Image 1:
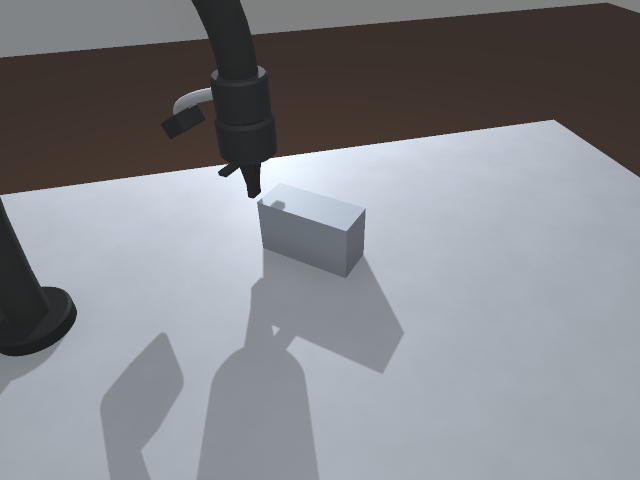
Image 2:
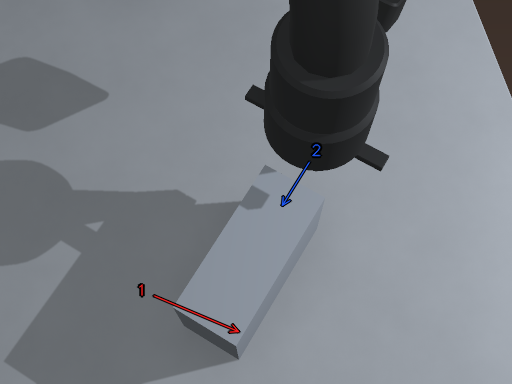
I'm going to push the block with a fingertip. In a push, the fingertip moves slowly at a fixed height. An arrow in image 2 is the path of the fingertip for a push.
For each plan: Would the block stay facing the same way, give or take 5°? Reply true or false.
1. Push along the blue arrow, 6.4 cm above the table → true
